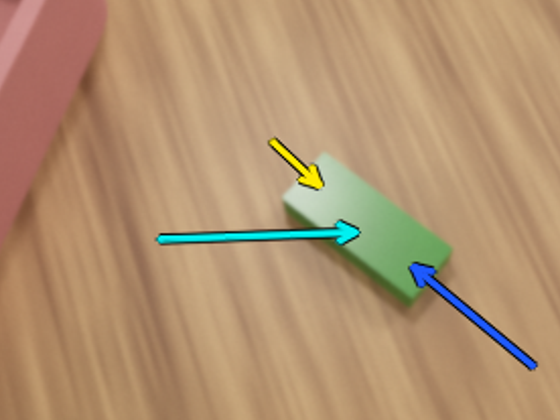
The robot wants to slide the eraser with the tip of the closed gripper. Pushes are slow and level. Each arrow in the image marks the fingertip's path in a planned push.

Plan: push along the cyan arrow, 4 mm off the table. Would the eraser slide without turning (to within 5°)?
No.
